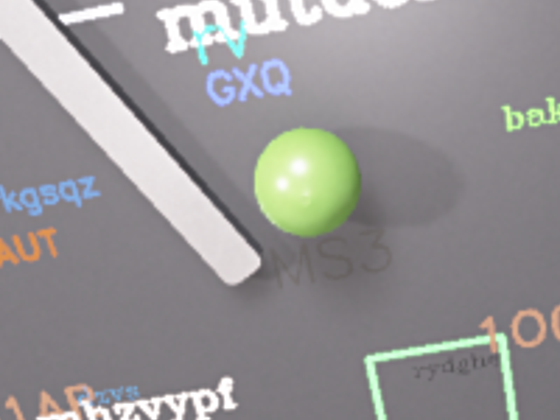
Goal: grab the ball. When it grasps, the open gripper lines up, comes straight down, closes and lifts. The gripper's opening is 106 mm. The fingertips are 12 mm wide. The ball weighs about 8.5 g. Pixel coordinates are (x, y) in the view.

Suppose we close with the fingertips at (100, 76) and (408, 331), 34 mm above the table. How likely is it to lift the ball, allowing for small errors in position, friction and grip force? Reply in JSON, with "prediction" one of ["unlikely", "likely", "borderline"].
{"prediction": "unlikely"}
